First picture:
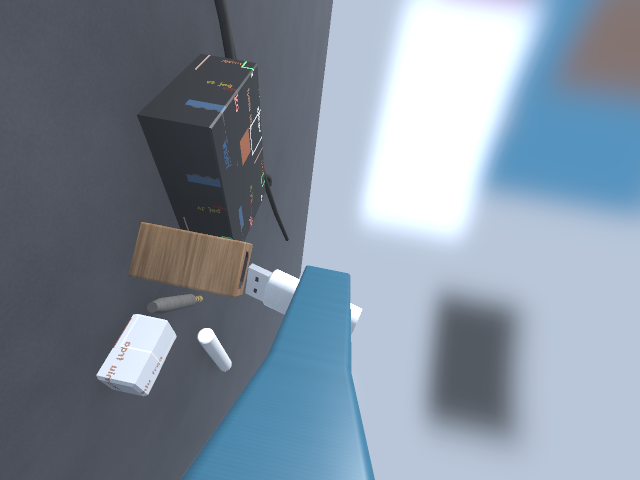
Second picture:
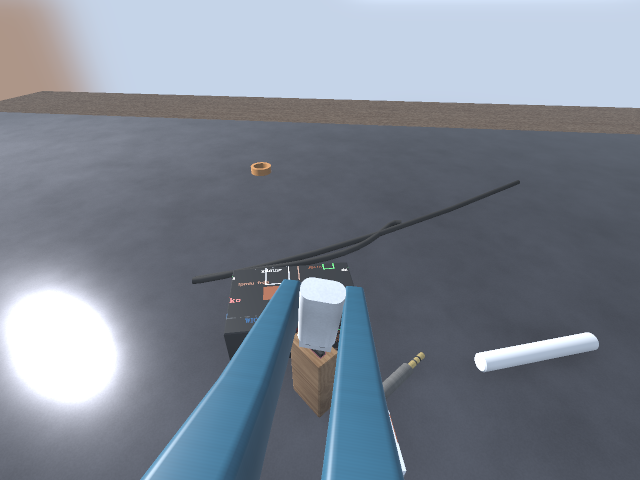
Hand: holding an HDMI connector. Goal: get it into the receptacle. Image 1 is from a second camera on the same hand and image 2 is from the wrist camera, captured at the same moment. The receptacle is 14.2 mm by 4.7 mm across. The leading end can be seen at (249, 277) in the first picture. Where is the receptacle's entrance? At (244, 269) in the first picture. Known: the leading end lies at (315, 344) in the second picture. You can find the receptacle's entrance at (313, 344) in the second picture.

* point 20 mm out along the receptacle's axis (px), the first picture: (294, 279)
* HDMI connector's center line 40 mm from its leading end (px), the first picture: (344, 322)
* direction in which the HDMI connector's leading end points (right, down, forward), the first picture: [-0.90, -0.39, 0.18]
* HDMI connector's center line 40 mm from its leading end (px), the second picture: (322, 296)
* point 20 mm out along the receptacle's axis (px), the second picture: (313, 314)
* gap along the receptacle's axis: 2.9 mm
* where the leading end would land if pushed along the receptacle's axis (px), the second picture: (315, 349)
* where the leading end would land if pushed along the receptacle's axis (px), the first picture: (242, 275)

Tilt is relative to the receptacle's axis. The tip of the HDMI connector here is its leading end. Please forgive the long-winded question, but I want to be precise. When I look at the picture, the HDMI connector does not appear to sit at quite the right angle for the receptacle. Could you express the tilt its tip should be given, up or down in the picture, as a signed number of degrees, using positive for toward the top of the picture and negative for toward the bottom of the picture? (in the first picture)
-13°

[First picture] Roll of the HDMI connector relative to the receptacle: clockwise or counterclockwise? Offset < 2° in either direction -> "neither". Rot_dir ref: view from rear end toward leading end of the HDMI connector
counterclockwise

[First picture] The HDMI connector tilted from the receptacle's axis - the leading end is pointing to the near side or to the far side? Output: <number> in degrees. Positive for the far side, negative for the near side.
+6

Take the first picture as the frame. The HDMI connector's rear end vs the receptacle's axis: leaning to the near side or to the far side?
near side

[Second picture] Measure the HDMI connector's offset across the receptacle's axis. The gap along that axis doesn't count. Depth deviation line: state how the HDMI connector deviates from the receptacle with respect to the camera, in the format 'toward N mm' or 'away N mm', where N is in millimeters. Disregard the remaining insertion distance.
toward 2.2 mm

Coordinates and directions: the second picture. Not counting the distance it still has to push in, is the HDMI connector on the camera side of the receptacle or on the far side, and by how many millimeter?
On the camera side, 2.2 mm.

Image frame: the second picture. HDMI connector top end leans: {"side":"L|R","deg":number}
{"side":"R","deg":3}

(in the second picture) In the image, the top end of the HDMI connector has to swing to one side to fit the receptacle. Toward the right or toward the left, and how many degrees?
Toward the left, 3°
